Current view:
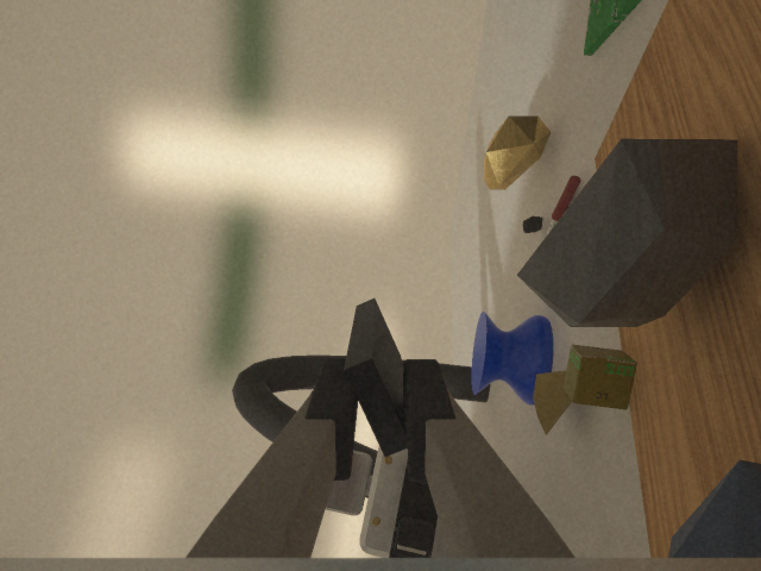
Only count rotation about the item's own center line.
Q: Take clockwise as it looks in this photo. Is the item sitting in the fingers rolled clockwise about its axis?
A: No
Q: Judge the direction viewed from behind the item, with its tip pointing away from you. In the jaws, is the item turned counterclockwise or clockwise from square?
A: Counterclockwise
